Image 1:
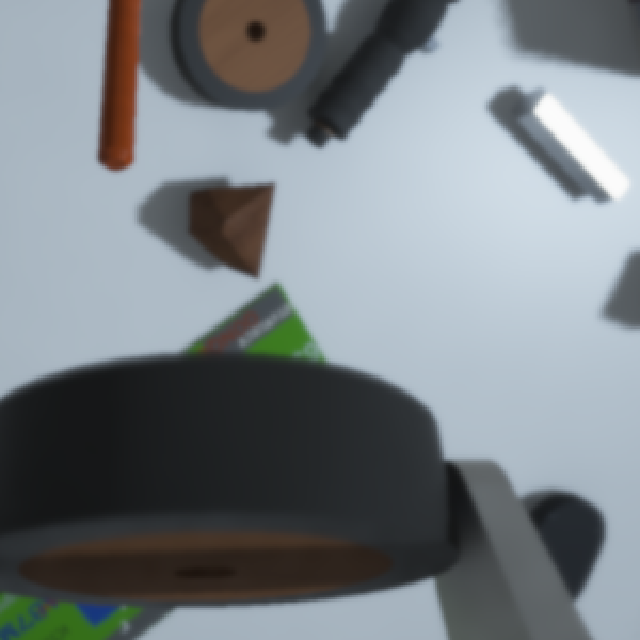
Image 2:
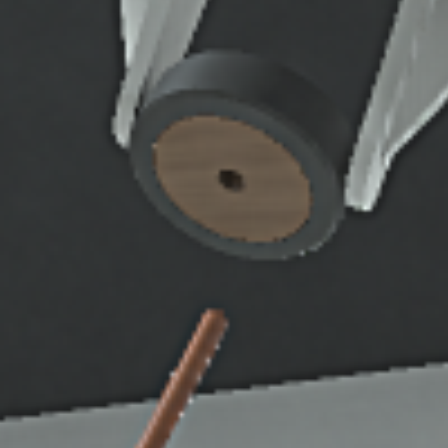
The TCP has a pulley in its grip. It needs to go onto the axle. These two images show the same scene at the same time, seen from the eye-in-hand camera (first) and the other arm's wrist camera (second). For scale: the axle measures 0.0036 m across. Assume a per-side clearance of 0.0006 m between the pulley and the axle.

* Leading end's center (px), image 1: (204, 440)
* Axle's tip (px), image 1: (115, 165)
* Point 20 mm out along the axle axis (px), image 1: (104, 358)
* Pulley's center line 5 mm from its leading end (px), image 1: (205, 504)
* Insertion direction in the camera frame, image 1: [-0.02, -0.86, 0.51]
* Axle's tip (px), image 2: (217, 315)
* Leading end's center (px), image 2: (231, 180)
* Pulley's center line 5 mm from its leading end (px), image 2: (242, 159)
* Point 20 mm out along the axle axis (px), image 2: (265, 222)
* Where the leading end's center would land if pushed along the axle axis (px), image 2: (166, 302)
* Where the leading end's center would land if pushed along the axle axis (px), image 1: (200, 166)

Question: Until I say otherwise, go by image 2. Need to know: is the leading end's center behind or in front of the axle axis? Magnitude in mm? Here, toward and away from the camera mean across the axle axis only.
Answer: 3 mm behind

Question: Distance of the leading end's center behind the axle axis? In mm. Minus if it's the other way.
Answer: 3

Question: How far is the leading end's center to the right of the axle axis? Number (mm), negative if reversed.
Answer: -8

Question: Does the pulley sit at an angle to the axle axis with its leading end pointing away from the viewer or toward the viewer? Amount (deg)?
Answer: 0°
